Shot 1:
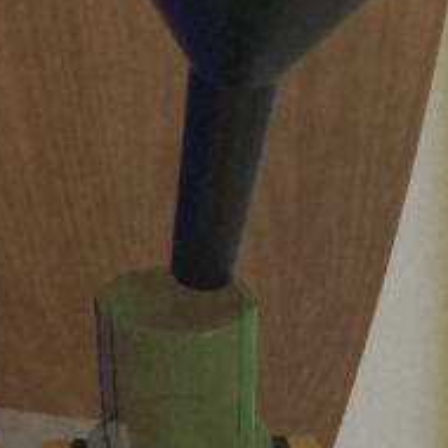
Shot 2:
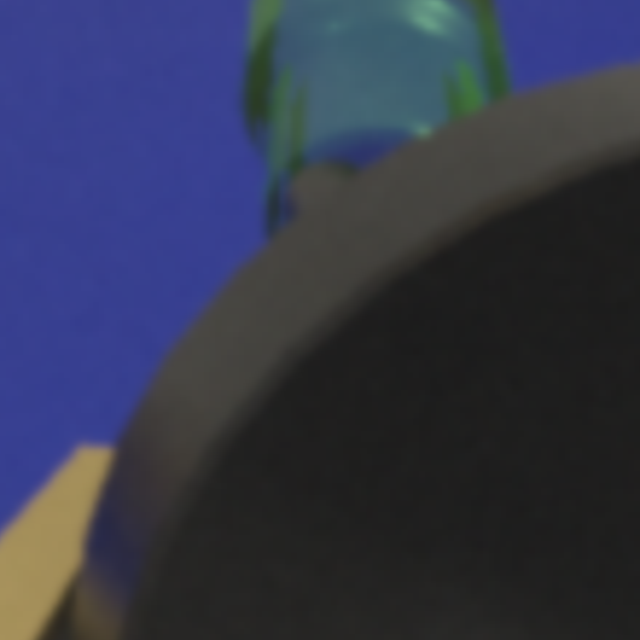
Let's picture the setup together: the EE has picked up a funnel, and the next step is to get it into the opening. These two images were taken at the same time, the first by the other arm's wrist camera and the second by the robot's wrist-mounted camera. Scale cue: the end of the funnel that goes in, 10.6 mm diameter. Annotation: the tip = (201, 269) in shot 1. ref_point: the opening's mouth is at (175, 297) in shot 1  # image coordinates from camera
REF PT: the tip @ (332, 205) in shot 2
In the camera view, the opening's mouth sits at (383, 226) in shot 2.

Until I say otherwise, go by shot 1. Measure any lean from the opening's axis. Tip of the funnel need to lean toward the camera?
Yes
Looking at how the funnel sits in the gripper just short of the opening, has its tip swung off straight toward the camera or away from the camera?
Its tip has swung 16° away from the camera.
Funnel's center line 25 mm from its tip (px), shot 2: (420, 314)
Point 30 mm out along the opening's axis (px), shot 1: (170, 66)
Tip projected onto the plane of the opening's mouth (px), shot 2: (332, 194)
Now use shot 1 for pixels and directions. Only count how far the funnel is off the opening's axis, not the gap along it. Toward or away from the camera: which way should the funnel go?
Toward the camera
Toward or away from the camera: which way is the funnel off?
Away from the camera
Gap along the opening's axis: 0.0019 m
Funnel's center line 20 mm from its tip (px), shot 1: (223, 141)
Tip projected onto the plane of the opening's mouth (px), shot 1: (202, 282)
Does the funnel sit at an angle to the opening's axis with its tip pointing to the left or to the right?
Left
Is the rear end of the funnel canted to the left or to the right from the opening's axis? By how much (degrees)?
8° right
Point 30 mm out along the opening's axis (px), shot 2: (394, 420)
